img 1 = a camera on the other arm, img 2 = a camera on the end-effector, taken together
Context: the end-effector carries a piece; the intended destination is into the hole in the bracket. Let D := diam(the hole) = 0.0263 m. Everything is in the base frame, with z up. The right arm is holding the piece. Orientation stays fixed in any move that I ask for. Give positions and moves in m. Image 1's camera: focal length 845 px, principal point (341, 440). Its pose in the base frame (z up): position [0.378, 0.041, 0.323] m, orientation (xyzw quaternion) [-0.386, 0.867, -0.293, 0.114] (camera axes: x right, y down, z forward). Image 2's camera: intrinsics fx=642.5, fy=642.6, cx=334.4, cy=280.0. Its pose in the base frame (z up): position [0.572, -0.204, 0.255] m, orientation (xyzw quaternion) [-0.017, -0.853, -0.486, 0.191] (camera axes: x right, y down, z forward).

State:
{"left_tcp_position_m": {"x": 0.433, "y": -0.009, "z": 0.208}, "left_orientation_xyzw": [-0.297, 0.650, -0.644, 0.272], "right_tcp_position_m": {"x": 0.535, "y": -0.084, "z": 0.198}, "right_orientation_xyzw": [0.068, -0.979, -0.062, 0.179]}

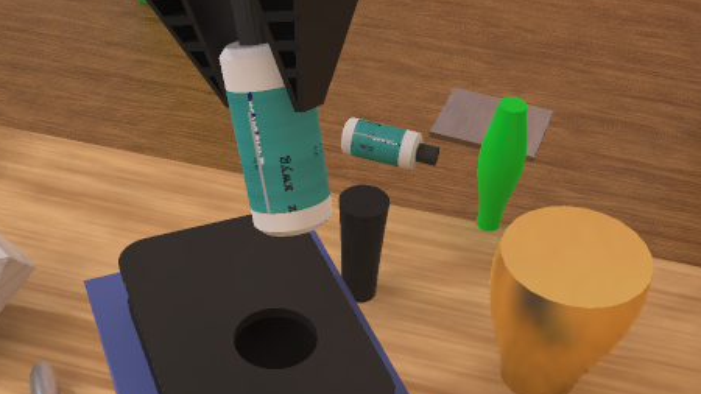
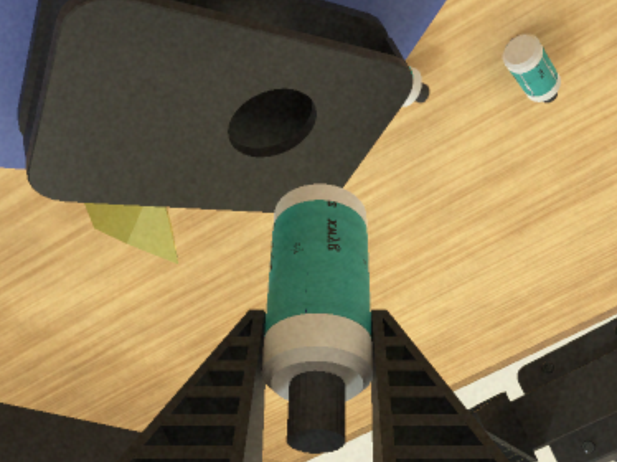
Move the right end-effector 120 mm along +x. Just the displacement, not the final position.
{"x": 0.120, "y": 0.000, "z": 0.000}
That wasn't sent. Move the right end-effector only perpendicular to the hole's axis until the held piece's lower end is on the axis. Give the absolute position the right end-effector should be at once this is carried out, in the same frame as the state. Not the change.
{"x": 0.534, "y": -0.075, "z": 0.198}
